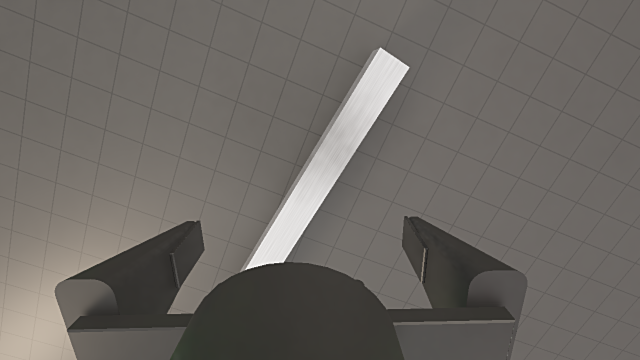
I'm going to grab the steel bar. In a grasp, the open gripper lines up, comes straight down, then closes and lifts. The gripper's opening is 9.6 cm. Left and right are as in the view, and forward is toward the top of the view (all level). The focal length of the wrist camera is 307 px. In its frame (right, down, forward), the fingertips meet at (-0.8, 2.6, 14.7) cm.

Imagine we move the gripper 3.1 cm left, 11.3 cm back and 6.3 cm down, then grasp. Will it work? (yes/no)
no

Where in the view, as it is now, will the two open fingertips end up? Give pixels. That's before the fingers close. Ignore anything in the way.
(208, 325) and (330, 322)

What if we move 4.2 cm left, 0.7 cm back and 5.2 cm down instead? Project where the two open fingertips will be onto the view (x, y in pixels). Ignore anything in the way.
(166, 206) and (315, 203)

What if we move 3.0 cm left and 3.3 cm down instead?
(171, 207) and (336, 204)

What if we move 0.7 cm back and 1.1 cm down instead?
(211, 237) and (396, 233)

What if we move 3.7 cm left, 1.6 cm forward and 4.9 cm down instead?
(166, 173) and (323, 170)
